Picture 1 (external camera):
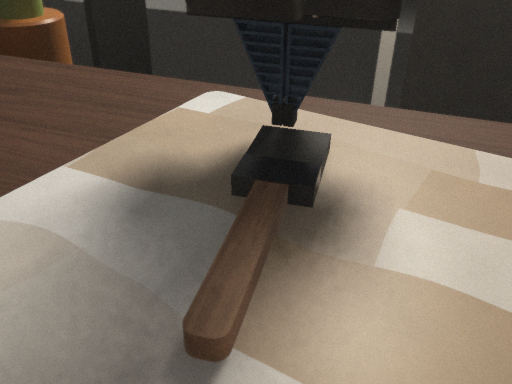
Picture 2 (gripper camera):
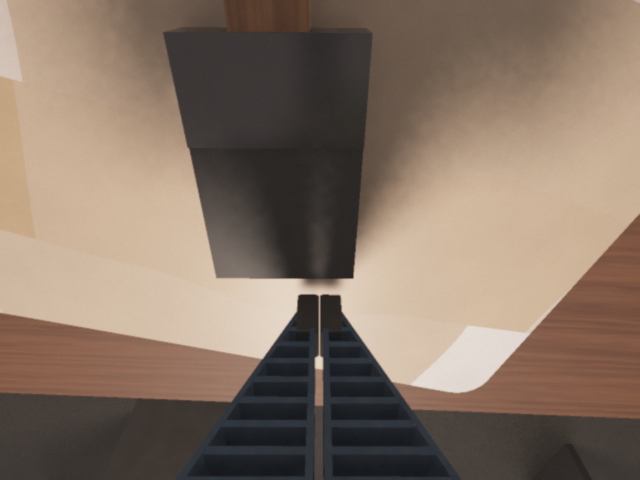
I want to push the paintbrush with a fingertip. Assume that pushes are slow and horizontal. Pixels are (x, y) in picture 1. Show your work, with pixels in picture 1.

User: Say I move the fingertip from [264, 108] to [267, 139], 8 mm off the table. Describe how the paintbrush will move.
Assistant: Center of mass: [271, 192]
The line of the push goes through the center of mass.
That leaves almost no lever to turn it.
Answer: It slides along with almost no turn.
